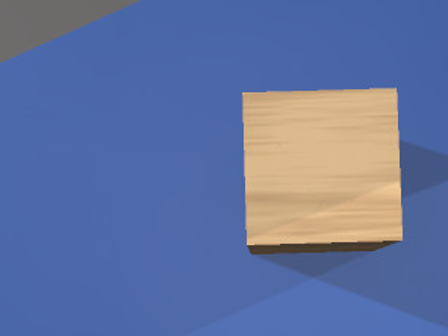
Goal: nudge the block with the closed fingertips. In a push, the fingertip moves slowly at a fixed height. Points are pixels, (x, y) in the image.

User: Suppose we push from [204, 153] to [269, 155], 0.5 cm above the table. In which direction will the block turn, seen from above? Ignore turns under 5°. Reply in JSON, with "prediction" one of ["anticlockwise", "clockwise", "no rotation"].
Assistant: {"prediction": "clockwise"}
